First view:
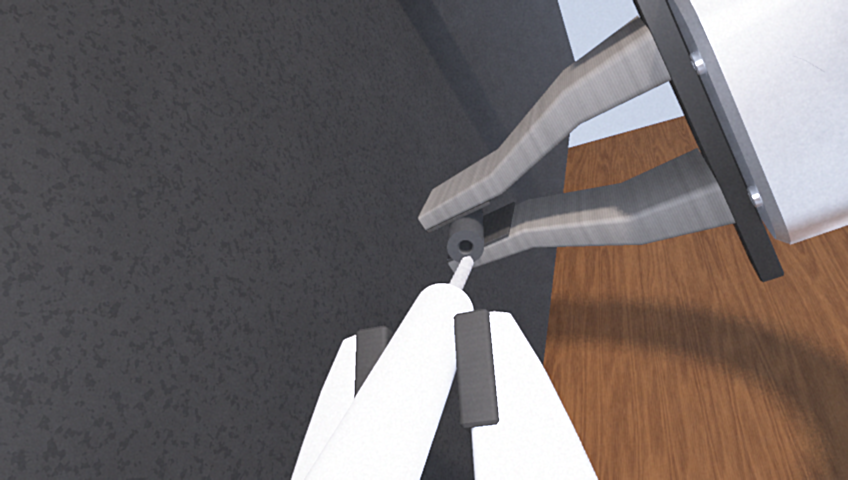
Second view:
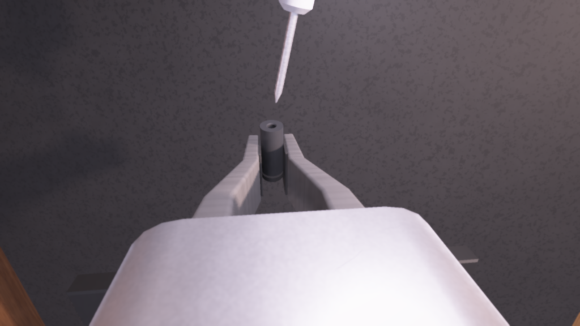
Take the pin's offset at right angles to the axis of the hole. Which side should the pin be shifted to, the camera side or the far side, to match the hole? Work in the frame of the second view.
The far side, 2.4 mm.
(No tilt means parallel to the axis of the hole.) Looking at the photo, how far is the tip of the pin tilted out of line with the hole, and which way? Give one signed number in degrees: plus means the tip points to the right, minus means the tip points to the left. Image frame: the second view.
-11°
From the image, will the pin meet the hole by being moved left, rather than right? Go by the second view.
Yes
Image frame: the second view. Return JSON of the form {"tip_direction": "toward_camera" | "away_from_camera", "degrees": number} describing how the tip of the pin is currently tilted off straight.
{"tip_direction": "toward_camera", "degrees": 3}
